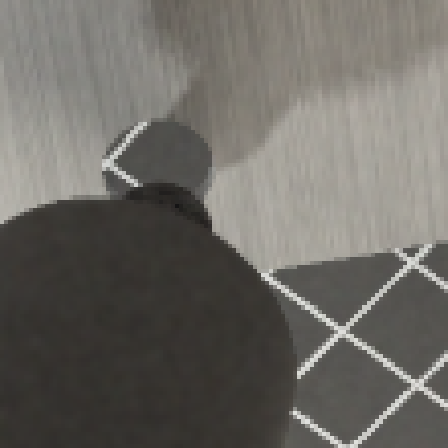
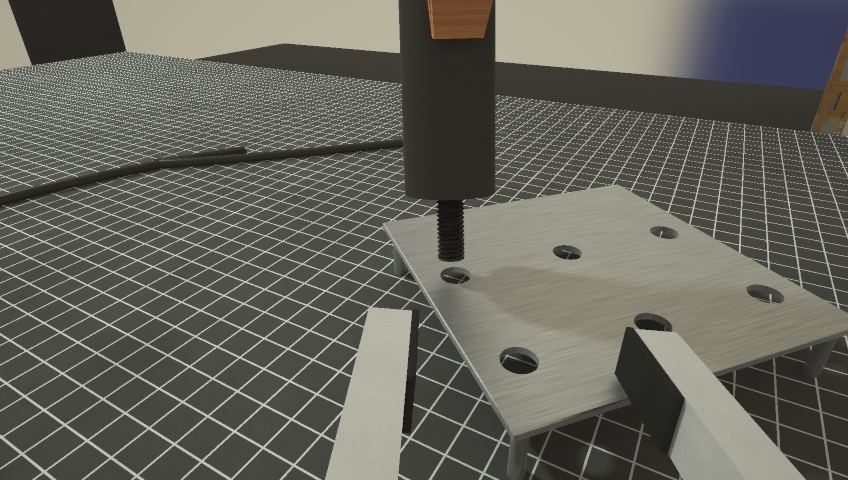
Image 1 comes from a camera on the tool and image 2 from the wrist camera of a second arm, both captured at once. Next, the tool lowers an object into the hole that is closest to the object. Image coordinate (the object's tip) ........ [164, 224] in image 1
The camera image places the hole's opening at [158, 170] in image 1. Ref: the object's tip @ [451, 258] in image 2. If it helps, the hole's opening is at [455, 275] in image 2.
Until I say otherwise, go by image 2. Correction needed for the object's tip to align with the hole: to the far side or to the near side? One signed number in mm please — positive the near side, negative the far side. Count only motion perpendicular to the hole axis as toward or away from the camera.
-0.3
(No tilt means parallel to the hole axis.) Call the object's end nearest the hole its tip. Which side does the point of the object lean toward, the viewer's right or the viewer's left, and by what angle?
The viewer's right, 2°
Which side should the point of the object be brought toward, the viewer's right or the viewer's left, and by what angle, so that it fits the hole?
The viewer's left, 2°
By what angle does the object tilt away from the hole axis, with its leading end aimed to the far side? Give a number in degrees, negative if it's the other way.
-15
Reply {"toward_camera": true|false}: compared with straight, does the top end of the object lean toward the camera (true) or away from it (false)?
{"toward_camera": false}
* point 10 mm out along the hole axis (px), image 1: [167, 222]
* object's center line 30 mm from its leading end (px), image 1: [103, 394]
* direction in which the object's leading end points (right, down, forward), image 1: [0.26, -0.35, 0.90]
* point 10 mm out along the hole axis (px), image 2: [456, 251]
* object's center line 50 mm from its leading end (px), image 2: [448, 117]
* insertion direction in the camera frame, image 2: [0.01, 0.88, 0.48]
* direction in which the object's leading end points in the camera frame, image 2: [0.03, 0.97, 0.23]
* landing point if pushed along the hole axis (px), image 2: [450, 275]
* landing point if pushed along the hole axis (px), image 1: [157, 185]
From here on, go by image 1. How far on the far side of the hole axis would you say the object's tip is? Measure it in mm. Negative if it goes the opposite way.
1.7
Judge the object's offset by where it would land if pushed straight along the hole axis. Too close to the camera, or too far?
Too far.
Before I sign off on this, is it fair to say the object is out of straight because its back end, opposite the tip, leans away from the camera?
No
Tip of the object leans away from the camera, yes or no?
Yes
